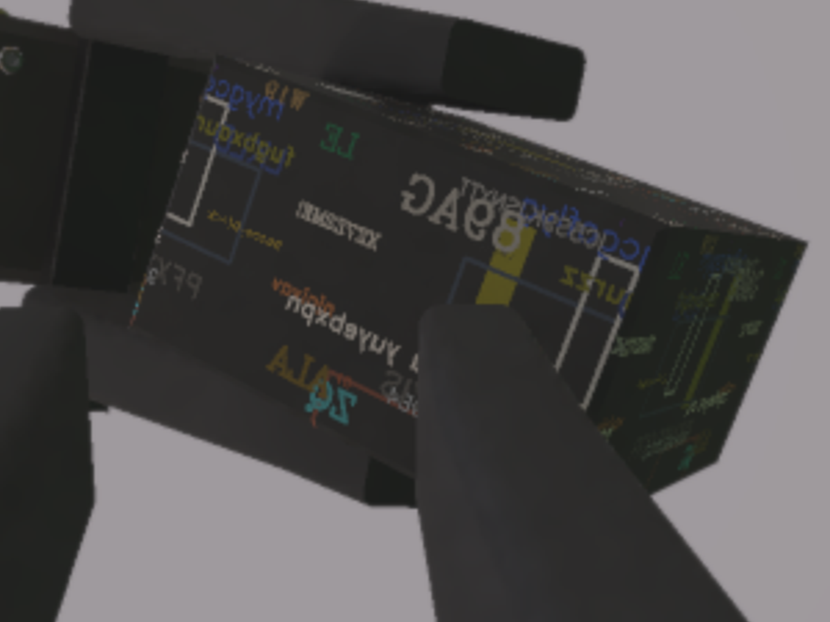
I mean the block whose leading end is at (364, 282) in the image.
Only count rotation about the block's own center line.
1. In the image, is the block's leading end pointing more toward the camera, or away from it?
toward
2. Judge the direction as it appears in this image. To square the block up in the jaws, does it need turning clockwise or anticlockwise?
anticlockwise
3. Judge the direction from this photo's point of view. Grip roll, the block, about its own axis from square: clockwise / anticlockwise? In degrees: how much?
10° clockwise
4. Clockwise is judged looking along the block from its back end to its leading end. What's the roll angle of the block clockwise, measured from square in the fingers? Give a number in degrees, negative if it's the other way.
-10
